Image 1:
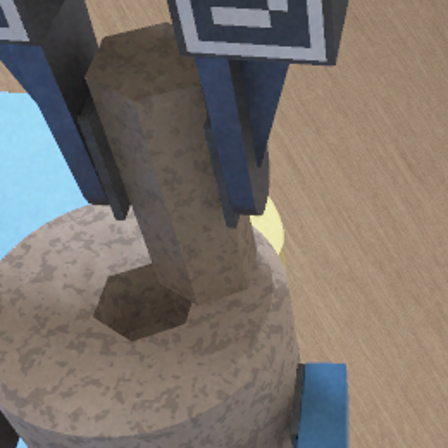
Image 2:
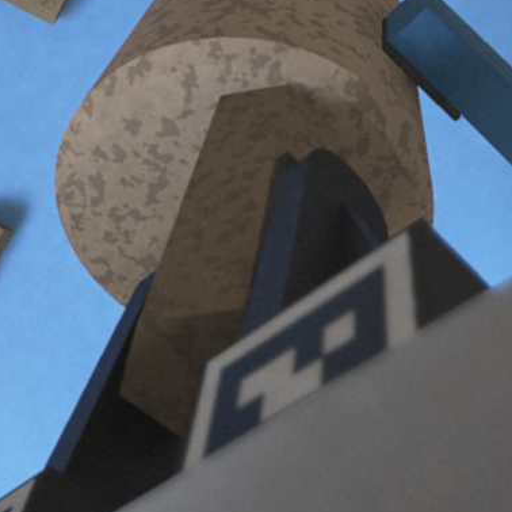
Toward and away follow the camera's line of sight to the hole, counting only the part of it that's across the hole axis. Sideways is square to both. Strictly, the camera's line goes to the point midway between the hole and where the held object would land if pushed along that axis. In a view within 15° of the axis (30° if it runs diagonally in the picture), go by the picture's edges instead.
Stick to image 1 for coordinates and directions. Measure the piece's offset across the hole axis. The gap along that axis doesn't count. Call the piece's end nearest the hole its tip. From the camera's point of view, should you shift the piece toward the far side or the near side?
The near side

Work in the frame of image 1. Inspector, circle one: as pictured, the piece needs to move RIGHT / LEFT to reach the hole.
Left
